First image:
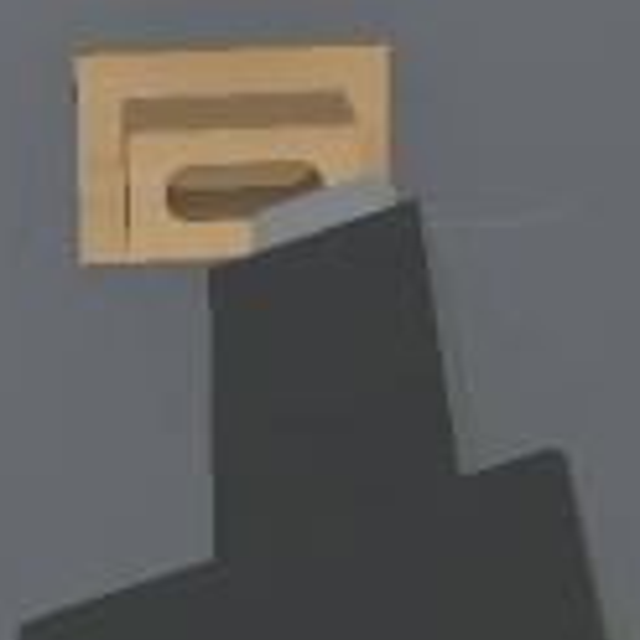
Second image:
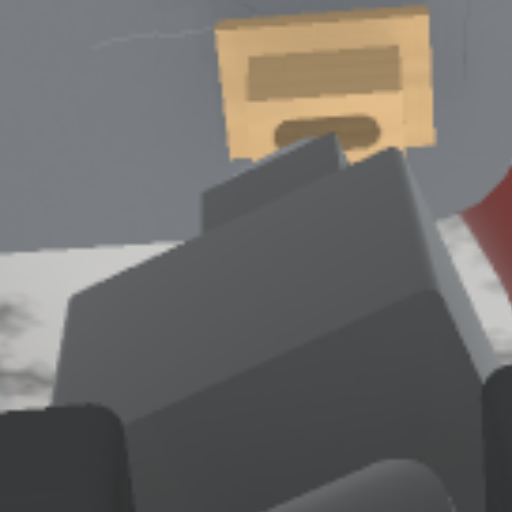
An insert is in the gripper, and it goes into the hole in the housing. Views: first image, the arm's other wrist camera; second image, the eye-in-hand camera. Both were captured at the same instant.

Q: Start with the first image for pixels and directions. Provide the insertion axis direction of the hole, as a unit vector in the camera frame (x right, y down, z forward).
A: [-0.07, -0.06, 1.00]

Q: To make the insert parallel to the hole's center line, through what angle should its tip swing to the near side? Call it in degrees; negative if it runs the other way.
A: -12

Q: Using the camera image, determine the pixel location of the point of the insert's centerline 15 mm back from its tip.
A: (342, 409)

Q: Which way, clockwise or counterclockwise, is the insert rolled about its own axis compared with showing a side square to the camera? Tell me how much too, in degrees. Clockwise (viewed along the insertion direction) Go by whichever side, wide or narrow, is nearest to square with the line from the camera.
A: 16° counterclockwise

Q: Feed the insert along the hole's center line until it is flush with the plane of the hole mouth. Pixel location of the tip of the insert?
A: (315, 188)

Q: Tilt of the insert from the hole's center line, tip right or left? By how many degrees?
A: 7° right

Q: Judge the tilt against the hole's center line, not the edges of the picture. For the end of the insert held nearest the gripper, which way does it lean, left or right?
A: left

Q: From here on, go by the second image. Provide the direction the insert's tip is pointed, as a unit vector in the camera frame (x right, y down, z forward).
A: [-0.03, -0.46, 0.89]

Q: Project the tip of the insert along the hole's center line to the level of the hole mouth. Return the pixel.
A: (280, 139)

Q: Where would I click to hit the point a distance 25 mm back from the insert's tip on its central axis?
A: (291, 301)

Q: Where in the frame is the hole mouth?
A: (326, 135)

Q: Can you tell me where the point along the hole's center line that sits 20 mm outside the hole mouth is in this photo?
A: (326, 309)

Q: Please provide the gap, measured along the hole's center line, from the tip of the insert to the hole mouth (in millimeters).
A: 3.2

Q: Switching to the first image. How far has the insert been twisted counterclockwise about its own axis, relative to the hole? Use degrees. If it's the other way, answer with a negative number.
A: 20

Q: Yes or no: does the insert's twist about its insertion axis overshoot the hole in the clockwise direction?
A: No

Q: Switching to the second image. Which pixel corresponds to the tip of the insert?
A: (279, 165)

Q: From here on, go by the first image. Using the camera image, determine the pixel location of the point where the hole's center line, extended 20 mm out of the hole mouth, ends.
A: (289, 343)

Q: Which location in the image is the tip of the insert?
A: (323, 209)

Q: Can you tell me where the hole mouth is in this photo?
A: (245, 192)

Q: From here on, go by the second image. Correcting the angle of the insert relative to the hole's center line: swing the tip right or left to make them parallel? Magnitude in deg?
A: 2° right

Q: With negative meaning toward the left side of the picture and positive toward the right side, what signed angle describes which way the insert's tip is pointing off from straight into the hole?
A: -2°
